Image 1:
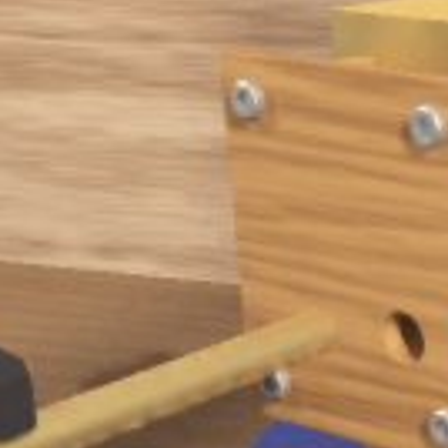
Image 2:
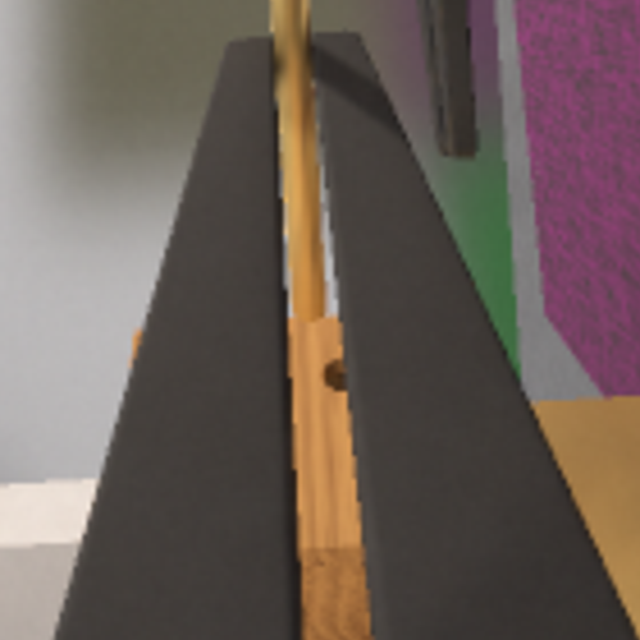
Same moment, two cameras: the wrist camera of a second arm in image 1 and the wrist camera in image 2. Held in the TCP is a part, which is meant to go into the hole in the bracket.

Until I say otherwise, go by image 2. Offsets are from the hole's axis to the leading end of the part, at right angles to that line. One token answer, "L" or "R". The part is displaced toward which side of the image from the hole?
L
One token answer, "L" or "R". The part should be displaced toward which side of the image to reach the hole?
R
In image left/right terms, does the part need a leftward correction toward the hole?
No
